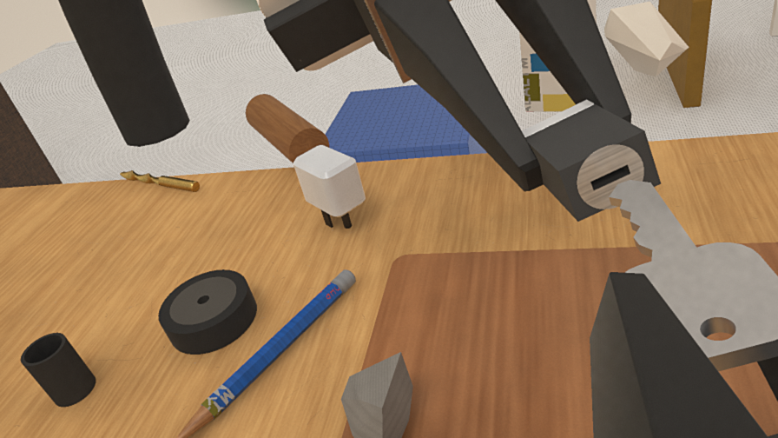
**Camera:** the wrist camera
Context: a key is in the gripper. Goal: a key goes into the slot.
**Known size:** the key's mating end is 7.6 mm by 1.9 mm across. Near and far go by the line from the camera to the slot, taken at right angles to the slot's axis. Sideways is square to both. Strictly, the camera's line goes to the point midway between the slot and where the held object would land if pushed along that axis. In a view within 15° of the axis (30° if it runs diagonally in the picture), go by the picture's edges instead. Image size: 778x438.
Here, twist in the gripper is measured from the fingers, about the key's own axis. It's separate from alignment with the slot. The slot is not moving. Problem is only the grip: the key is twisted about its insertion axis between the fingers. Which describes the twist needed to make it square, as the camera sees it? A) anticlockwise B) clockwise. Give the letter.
B
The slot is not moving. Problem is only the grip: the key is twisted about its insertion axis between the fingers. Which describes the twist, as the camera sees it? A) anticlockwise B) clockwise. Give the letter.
A
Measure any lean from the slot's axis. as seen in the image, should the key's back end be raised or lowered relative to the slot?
it should be raised.
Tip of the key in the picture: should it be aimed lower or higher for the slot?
lower
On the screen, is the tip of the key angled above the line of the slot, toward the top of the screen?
Yes
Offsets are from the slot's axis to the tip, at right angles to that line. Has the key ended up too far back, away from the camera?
No
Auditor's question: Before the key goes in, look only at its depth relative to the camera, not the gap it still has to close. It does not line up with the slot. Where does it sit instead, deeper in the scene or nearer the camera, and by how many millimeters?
Nearer the camera, 2.0 mm
